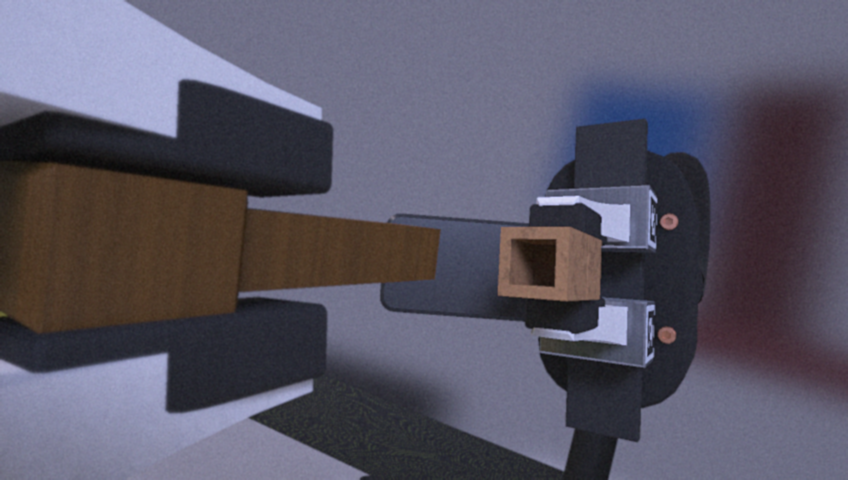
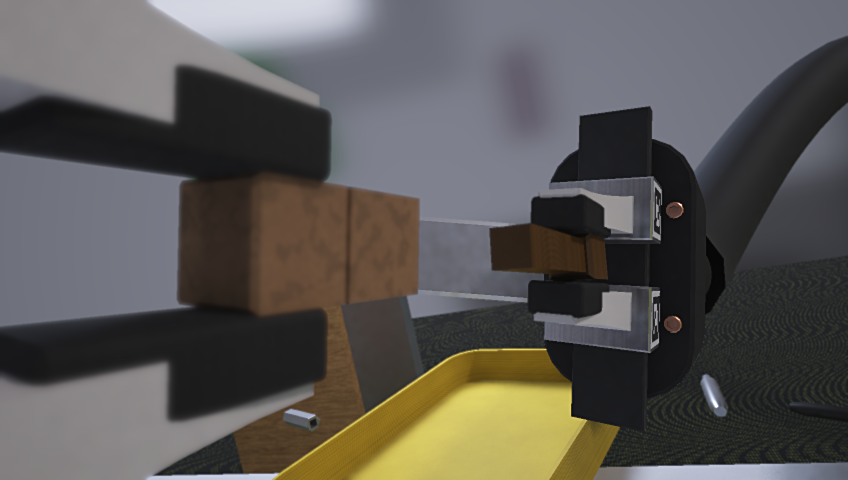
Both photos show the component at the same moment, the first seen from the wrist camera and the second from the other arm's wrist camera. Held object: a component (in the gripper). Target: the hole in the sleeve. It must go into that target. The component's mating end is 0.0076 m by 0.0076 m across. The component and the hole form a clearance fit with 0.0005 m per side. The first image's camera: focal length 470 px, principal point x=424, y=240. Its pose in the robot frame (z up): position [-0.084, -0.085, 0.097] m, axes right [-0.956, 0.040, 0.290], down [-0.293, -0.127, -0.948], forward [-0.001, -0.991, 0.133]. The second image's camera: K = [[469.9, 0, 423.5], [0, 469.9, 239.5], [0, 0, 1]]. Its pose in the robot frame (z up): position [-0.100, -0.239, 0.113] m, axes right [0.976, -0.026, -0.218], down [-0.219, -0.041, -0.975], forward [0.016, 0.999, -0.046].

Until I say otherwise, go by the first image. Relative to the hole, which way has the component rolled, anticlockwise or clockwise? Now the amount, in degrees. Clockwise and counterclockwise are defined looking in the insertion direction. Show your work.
Across its tip, its midline runs from x=414, y=275 to x=419, y=226
Matched to the hole, that would run from x=416, y=275 to x=417, y=226
So it's rolled about 6° clockwise
=> Clockwise, 6°

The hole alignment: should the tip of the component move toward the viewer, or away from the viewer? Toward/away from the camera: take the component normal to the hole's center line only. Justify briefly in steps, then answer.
The first image: tip at x=417, y=251, hole at x=532, y=262
The second image: tip at x=510, y=247, hole at x=381, y=245
Let g be the gap along the axis, d the offset away from the first image's camera, and s the offset downward in the first image
s ≈ 1.0 mm
In the first image it looks 17.4 mm out along the axis: 0.34 g + 0.94 d - 0.02 s = 17.4
In the second image it looks 22.4 mm out along the axis: 0.62 g + 0.78 d + 0.08 s = 22.4
Solving: g = 23.3 mm, d = 10.1 mm
=> Toward

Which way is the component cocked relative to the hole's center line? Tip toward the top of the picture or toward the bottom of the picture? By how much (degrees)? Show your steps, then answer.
Tip at x=417, y=251
30 mm back along its center line: x=250, y=246
If it were straight, that would be at x=253, y=228
The difference has a component of 18.2 px toward the bottom of the picture
At about 9.94 px/mm, that's 18.2 / 9.94 = 1.8 mm
Its back end leans asin(1.8 / 30) = 3° that way, so its tip points toward the top of the picture
=> Up, 3°

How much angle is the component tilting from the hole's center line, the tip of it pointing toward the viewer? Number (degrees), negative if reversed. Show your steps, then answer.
If it were straight, the component would be seen about 34° from end-on
It's seen about 34° from end-on
Its back end leans 34 - 34 = 0°
=> 0

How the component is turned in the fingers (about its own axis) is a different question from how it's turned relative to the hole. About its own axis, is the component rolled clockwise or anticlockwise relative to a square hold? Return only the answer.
Clockwise
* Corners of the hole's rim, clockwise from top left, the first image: x=511, y=238, x=556, y=238, x=554, y=287, x=509, y=284
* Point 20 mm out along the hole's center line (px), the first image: x=486, y=254
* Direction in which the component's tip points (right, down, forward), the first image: [0.55, 0.03, 0.84]
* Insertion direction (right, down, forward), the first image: [0.54, 0.10, 0.84]
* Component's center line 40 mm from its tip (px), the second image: x=575, y=258
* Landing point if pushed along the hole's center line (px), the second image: x=441, y=245
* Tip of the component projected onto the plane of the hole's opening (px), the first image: x=482, y=259
